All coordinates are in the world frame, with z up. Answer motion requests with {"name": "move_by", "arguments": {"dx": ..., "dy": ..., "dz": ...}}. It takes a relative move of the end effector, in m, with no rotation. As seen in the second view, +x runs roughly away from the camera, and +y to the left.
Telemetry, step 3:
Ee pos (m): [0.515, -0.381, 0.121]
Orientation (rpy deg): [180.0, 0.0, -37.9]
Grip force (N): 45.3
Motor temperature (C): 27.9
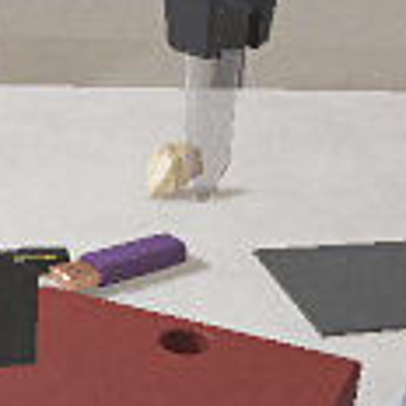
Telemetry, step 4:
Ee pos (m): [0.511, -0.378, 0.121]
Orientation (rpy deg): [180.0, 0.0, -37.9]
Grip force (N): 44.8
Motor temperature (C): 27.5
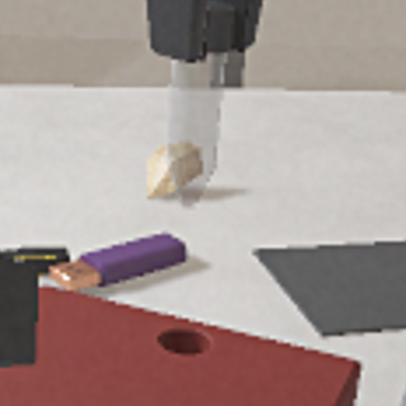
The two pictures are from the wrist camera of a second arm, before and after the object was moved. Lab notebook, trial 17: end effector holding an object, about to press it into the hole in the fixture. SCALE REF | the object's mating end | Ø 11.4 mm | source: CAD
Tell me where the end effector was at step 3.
[0.515, -0.381, 0.121]
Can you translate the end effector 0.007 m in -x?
{"name": "move_by", "arguments": {"dx": -0.007, "dy": 0.000, "dz": 0.000}}
